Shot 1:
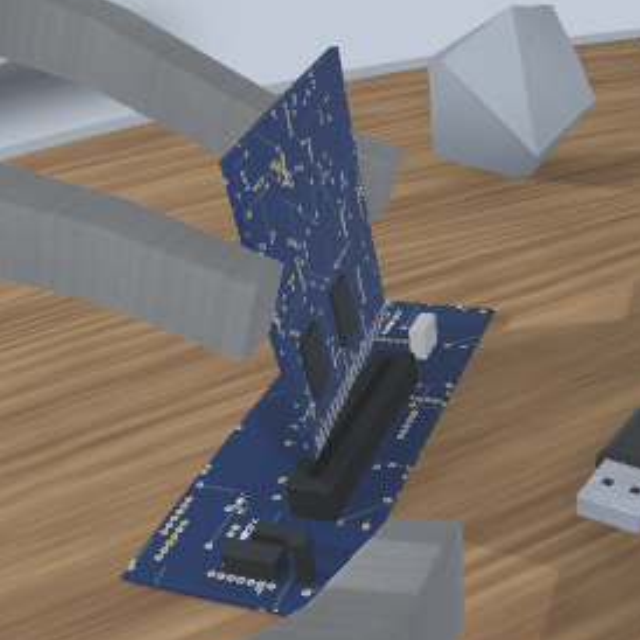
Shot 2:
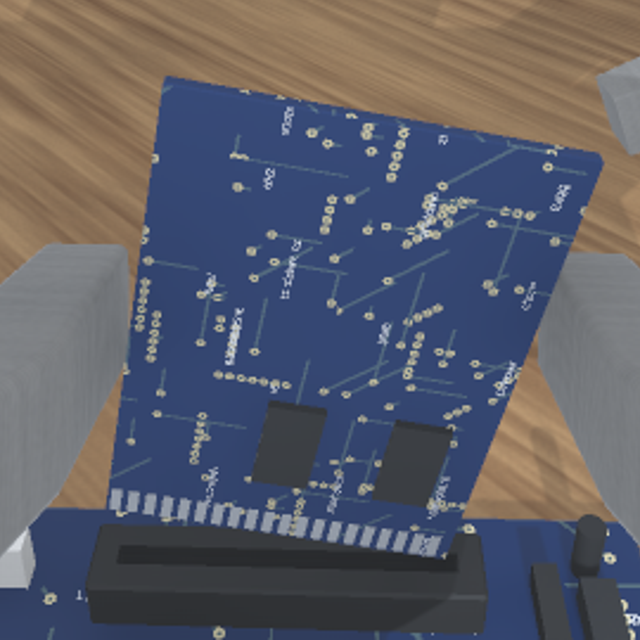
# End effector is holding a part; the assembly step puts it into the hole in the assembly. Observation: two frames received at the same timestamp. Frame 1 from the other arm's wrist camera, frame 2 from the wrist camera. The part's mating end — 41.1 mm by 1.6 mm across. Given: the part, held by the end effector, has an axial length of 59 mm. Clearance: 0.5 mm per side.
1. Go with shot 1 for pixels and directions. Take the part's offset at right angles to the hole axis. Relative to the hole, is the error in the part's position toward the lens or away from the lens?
Away from the lens
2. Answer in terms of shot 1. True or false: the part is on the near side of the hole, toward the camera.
False
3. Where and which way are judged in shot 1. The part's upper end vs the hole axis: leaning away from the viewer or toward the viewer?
toward
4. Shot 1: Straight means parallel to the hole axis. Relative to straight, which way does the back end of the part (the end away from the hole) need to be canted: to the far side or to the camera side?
Far side
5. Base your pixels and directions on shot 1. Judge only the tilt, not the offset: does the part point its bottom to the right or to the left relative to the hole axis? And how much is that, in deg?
5° right
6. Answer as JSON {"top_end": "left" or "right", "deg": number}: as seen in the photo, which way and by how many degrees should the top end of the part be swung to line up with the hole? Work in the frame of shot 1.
{"top_end": "right", "deg": 5}
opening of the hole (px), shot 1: x=355, y=411
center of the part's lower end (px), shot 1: x=351, y=381
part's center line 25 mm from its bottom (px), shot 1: x=324, y=274
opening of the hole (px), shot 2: x=287, y=558
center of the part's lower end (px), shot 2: x=277, y=529
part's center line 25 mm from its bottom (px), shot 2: x=316, y=381
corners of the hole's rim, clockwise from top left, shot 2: x=120, y=545, x=457, y=553, x=459, y=572, x=115, y=563
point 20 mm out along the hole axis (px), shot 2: x=285, y=444
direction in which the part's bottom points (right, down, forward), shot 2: [-0.19, 0.86, 0.48]
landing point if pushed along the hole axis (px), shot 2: x=278, y=562
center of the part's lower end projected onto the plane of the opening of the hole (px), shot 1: x=354, y=408
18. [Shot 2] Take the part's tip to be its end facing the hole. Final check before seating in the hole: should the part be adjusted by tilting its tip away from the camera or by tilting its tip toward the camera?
It should be adjusted by tilting its tip 2° toward the camera.
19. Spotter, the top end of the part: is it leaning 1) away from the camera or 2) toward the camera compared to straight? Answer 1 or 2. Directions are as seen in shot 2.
2
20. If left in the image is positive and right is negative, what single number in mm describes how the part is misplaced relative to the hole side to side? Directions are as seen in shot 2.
+1.2 mm
